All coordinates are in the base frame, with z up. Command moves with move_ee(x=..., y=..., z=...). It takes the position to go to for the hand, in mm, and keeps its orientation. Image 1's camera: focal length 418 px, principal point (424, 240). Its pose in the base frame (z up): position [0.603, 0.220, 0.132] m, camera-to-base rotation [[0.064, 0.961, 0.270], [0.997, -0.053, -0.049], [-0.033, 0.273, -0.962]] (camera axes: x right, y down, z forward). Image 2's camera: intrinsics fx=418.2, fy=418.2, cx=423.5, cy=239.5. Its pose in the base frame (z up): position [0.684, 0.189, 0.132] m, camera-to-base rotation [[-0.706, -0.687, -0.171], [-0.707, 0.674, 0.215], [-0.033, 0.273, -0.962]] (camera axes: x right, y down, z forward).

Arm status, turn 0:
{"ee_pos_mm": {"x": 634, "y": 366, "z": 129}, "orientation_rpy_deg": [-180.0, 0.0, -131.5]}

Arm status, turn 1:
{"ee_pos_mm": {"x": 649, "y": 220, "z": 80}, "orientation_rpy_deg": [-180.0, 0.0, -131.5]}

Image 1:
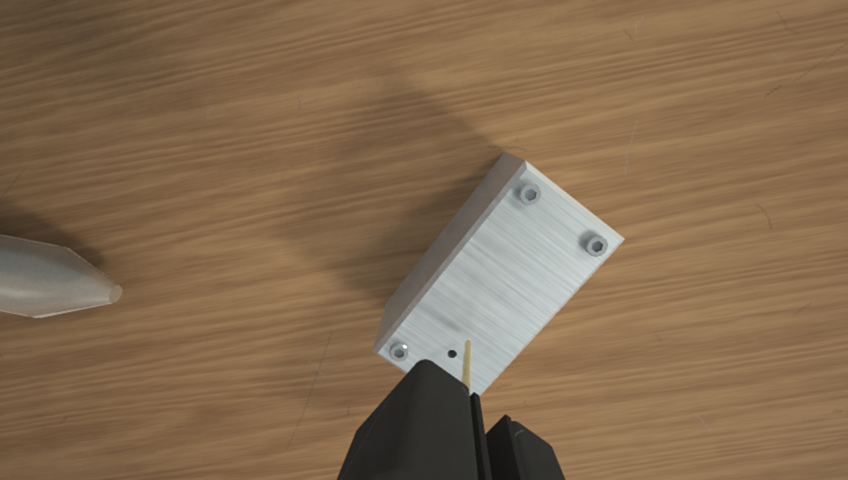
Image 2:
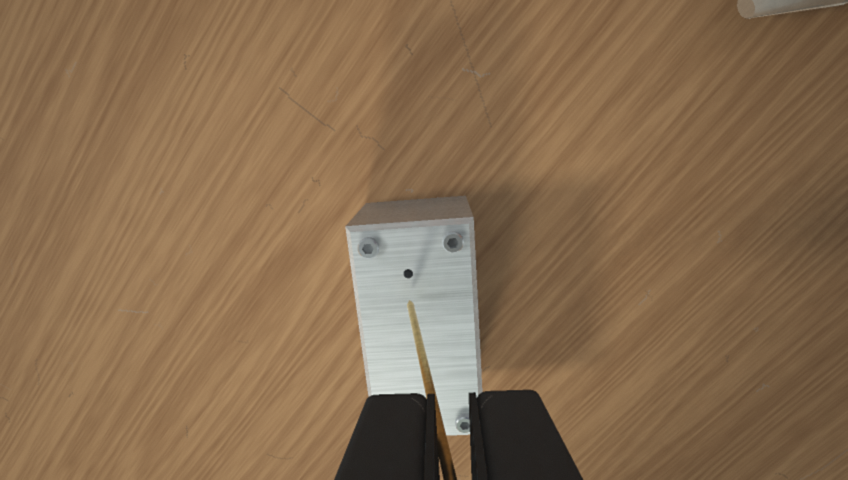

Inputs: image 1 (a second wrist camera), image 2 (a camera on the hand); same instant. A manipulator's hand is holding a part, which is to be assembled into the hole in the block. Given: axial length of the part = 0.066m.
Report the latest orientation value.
[-180.0, 0.0, -131.5]
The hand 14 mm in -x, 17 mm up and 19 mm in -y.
move_ee(x=635, y=201, z=97)
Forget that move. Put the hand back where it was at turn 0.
move_ee(x=634, y=366, z=129)
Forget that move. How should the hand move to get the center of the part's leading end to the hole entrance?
move_ee(x=654, y=216, z=78)
